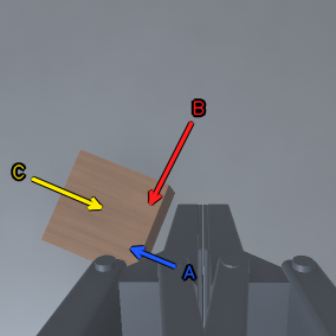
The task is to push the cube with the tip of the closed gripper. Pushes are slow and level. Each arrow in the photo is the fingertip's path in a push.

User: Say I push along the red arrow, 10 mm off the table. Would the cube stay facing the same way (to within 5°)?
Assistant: No
